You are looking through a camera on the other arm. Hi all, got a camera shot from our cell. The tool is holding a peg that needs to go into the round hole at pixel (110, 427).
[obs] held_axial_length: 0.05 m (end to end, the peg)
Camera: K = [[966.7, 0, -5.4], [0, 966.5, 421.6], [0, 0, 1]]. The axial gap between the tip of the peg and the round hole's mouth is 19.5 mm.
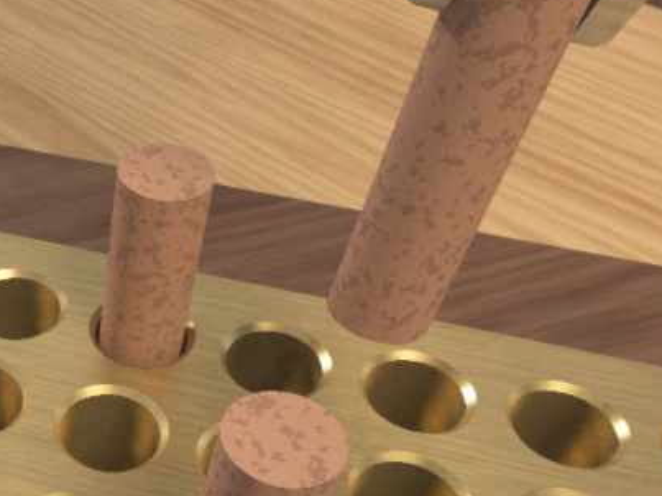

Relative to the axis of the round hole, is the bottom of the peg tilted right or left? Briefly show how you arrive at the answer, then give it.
Bottom at (377, 312)
30 mm back along its center line: (475, 90)
If it were straight, that would be at (462, 102)
The difference has a component of 12.4 px right
At about 10.11 px/mm, that's 12.4 / 10.11 = 1.2 mm
Its back end leans asin(1.2 / 30) = 2° that way, so its bottom points left
Answer: left

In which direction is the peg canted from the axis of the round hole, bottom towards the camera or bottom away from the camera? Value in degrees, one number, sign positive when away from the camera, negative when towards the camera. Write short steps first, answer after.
If it were straight, the peg would be seen about 50° from end-on
It's seen about 57° from end-on
Its back end leans 57 - 50 = 7° away from the camera, so its bottom points towards the camera
Answer: -7

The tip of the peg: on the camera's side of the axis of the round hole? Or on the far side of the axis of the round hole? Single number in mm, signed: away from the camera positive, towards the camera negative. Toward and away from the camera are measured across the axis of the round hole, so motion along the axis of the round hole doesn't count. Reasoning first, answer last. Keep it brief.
Bottom at (377, 312), round hole at (110, 427)
Gap along the axis ≈ 19.5 mm
Pushed straight in, it lands at (336, 412)
Its miss has a component of 70.8 px away from the camera
Scale that way ≈ 5.22 px/mm
Offset = 70.8 / 5.22 = 13.6 mm
Answer: 13.6
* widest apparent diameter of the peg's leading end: 105 px
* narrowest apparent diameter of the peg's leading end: 56 px
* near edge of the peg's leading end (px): (374, 341)
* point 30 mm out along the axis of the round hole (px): (131, 265)
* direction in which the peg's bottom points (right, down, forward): [-0.07, 0.71, 0.70]
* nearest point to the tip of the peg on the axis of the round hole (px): (123, 328)
